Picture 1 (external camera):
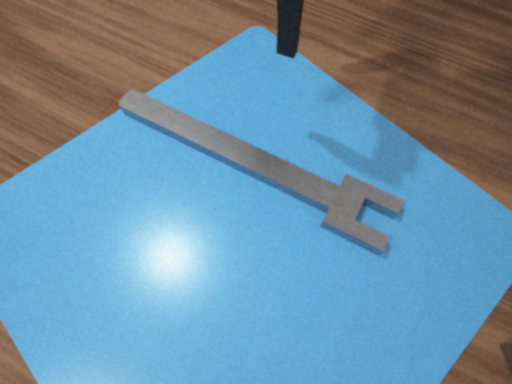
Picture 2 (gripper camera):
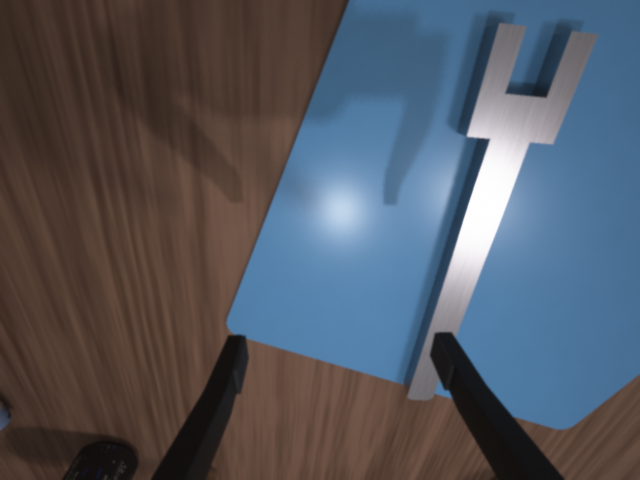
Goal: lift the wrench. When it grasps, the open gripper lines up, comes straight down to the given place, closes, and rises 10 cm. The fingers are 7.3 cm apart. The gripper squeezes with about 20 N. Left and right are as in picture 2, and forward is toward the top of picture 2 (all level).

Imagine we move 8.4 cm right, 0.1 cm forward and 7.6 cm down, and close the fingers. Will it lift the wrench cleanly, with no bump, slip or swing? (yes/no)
yes

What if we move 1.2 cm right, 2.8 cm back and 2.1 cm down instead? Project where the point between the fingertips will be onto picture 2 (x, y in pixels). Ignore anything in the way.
(358, 355)

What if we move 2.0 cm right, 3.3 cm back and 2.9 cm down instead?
(372, 348)

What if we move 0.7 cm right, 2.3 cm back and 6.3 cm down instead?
(341, 293)

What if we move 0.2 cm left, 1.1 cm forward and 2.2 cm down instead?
(332, 288)

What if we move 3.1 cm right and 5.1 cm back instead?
(402, 423)

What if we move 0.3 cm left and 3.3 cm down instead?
(328, 294)

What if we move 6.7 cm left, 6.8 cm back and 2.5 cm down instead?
(215, 401)

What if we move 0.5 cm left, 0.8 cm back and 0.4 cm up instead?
(328, 369)
